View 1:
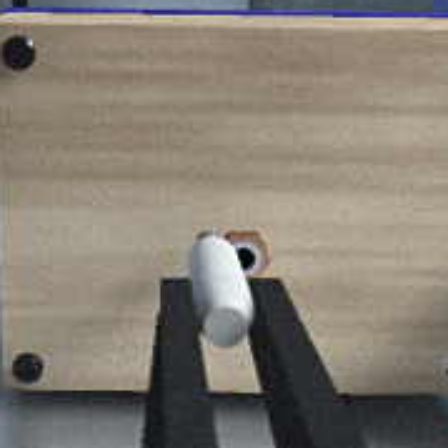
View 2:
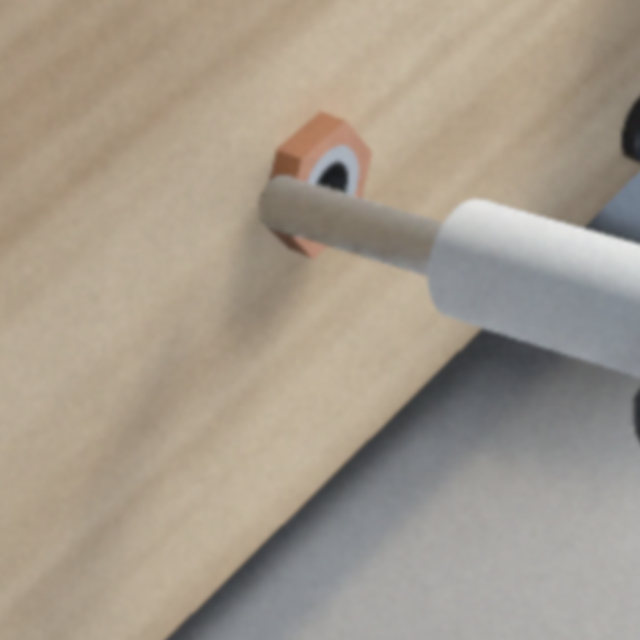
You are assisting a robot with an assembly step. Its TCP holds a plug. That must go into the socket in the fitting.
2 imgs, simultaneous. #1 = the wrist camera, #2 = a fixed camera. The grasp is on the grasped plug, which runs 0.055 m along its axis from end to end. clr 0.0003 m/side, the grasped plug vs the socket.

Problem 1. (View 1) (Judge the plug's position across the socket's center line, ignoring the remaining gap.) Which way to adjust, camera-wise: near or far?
Far.

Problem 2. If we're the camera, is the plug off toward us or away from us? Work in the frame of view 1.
toward us

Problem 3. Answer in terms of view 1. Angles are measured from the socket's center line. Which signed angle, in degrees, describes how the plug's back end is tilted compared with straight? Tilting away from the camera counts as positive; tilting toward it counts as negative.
-7°

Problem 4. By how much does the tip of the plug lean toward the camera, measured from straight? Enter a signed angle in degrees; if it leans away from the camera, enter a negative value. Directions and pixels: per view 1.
-7°

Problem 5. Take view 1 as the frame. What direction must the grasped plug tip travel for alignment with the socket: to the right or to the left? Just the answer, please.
Right
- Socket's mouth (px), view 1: (243, 259)
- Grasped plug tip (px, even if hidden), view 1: (207, 239)
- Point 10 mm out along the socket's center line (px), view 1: (249, 278)
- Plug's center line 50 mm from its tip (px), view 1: (223, 316)
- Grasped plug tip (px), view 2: (271, 200)
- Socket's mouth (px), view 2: (329, 190)
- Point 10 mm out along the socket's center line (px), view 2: (438, 231)
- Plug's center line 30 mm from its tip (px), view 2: (604, 300)
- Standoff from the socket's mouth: 0.3 mm
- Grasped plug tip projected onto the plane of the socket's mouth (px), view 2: (267, 198)
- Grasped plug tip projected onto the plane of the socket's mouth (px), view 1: (207, 239)
